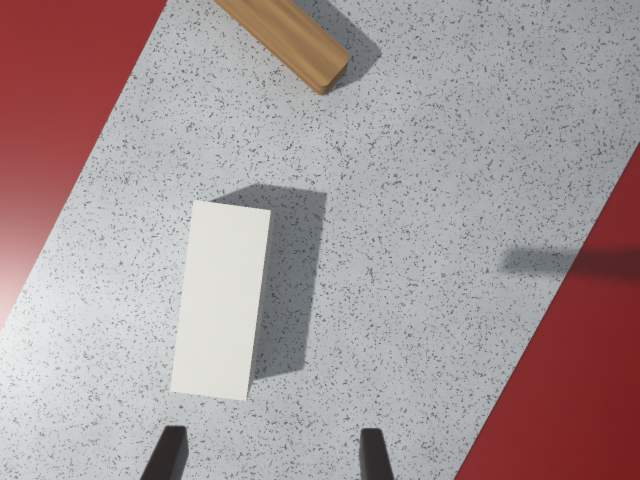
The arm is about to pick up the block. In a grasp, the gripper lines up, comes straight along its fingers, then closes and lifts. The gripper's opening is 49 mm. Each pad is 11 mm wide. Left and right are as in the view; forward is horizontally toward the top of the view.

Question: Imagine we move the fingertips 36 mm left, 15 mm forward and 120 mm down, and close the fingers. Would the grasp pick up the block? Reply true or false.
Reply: true

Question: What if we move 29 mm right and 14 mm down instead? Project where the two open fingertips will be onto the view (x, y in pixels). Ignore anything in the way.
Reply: (290, 420) and (445, 422)

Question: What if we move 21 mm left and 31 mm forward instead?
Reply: (110, 333) and (284, 336)

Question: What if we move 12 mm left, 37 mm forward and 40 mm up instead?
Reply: (72, 351) and (321, 356)

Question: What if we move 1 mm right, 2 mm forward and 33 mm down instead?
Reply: (214, 392) and (353, 394)

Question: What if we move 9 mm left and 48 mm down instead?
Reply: (196, 382) and (323, 384)
